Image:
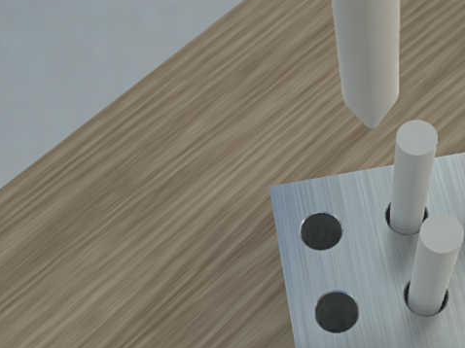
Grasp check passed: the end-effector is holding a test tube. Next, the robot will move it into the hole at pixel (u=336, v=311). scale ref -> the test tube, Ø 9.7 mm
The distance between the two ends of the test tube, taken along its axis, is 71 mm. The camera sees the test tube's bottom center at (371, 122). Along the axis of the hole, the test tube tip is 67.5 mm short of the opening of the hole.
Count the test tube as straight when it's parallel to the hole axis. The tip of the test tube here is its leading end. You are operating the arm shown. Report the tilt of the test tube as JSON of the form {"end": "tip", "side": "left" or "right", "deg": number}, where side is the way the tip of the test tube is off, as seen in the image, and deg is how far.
{"end": "tip", "side": "right", "deg": 2}
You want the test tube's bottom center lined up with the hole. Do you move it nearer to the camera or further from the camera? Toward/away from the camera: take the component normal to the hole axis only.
nearer
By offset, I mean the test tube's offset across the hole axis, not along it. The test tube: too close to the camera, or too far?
Too far
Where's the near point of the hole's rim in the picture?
(337, 332)
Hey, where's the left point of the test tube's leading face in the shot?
(365, 123)
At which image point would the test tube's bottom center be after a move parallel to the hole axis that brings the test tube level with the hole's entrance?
(369, 266)
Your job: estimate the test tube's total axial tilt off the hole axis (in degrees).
2°
